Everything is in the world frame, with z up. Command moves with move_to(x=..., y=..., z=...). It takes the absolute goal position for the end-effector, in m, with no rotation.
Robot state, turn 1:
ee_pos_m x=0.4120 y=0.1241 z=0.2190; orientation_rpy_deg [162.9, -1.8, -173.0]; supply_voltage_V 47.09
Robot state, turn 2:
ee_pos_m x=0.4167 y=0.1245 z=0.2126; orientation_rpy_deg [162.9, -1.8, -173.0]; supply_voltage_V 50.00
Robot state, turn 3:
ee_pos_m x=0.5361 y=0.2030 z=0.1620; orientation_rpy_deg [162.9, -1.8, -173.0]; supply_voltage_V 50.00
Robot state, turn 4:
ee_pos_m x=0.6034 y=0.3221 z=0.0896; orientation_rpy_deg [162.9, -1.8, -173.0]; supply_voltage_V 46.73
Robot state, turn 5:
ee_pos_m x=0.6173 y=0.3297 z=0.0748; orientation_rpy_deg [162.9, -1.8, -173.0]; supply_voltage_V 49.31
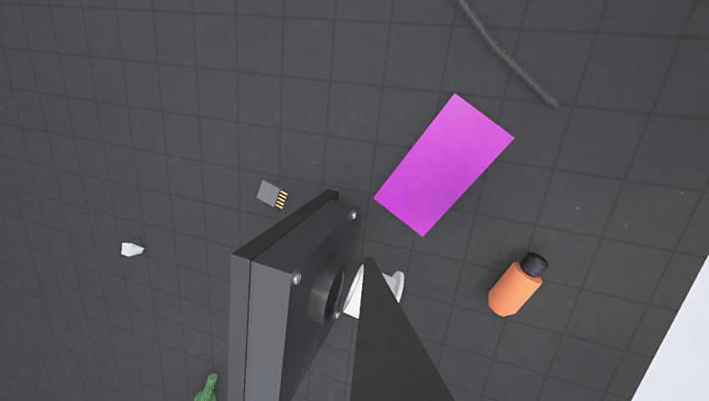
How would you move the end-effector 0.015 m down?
move_to(x=0.6173, y=0.3297, z=0.0598)

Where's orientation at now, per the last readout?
[162.9, -1.8, -173.0]

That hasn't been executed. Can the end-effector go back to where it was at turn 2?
move_to(x=0.4167, y=0.1245, z=0.2126)
